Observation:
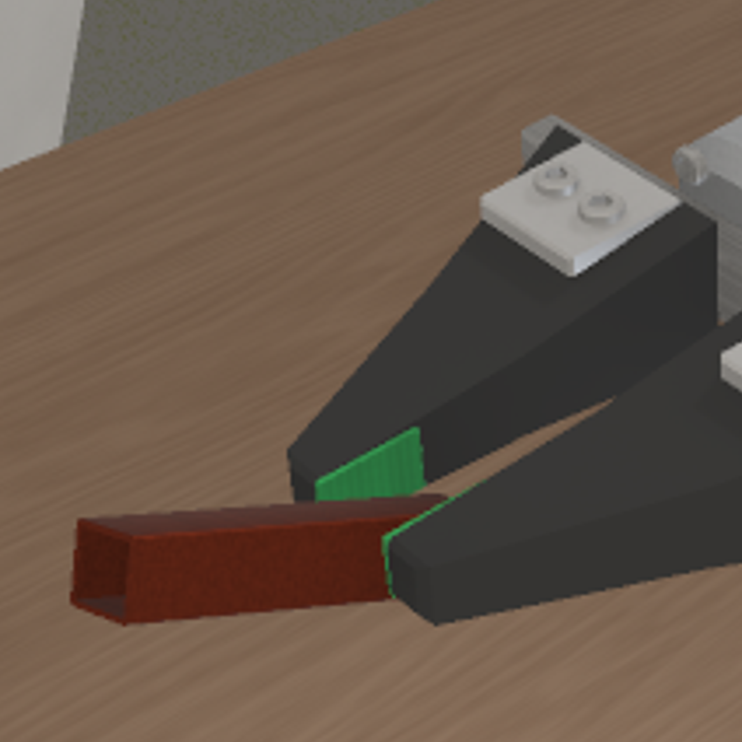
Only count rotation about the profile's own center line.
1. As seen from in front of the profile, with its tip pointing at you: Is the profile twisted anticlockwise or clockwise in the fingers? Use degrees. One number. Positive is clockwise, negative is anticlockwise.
-19
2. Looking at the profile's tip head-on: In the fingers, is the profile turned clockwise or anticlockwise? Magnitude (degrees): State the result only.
19° anticlockwise
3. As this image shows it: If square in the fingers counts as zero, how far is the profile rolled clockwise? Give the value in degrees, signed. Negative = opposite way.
-19
